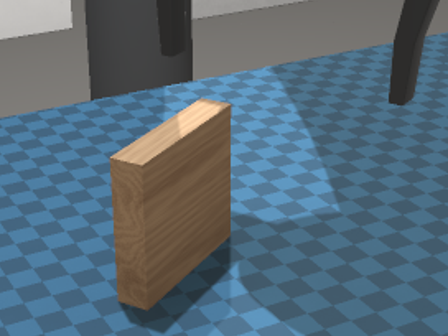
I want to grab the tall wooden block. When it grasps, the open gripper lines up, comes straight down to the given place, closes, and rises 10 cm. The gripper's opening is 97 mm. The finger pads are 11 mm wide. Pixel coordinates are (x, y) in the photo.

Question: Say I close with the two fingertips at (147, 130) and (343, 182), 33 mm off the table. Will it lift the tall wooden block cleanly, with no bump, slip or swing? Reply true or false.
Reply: false
